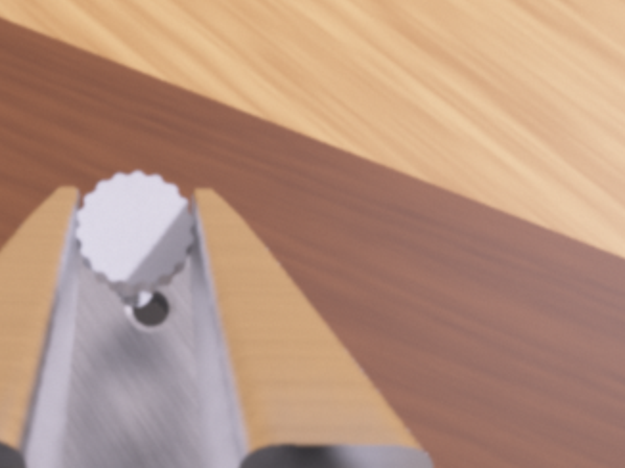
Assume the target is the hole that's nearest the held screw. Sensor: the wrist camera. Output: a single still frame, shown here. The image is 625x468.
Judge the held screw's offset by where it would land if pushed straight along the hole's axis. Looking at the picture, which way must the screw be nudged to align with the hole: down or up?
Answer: Up
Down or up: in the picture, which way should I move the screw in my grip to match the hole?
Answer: up
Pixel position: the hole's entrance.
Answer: (150, 307)
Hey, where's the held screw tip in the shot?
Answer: (134, 289)
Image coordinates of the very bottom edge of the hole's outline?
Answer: (150, 326)
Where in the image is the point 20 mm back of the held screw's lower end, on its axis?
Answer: (134, 266)
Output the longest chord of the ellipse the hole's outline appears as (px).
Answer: 38
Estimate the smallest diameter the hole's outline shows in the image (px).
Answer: 37
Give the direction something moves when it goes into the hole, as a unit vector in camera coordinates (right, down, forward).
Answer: [0.01, 0.31, 0.95]
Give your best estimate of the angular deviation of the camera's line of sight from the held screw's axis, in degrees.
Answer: 12.8
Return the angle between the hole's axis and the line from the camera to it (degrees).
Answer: 11.7
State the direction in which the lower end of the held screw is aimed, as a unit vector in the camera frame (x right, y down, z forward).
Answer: [0.02, 0.31, 0.95]
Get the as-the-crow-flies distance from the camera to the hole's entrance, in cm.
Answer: 19.7 cm
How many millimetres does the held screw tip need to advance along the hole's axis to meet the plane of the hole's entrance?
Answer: Unclear when looking along the axis: roughly 19 to 40 mm. A look from the side would help.
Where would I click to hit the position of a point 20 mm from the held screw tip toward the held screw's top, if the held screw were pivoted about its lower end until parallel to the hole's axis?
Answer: (134, 266)
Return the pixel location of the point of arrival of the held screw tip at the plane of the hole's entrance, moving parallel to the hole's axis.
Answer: (133, 313)
